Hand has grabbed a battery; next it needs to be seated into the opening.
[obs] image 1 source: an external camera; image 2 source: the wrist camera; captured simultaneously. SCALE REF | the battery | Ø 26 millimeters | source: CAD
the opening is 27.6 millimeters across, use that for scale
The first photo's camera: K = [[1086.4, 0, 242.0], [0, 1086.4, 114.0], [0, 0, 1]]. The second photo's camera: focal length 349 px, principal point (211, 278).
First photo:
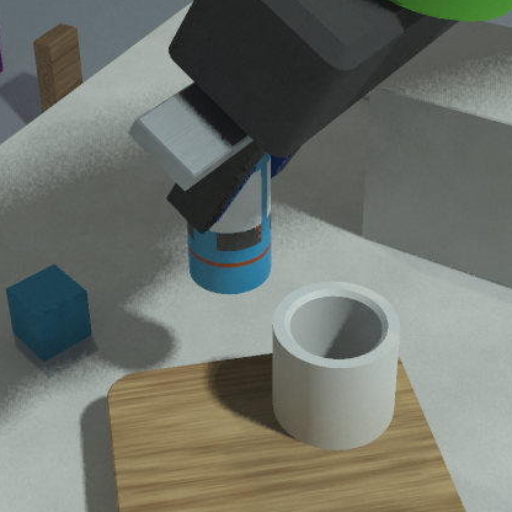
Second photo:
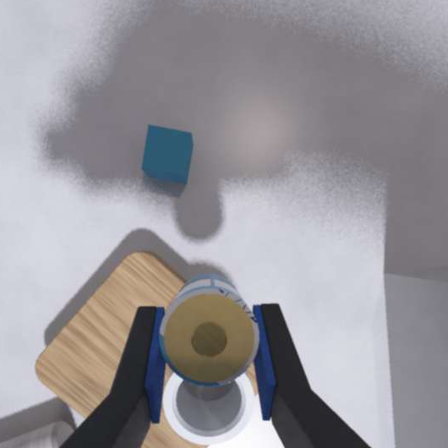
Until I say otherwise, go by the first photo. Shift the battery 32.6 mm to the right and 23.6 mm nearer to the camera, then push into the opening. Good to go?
Yes. It's already straight, so go ahead.
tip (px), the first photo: (230, 268)
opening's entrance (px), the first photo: (336, 322)
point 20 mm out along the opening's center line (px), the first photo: (338, 270)
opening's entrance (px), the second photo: (208, 401)
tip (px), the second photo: (208, 305)
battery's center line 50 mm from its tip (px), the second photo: (209, 338)
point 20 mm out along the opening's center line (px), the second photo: (209, 426)
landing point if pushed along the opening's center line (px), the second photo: (208, 305)
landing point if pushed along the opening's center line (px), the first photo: (230, 271)
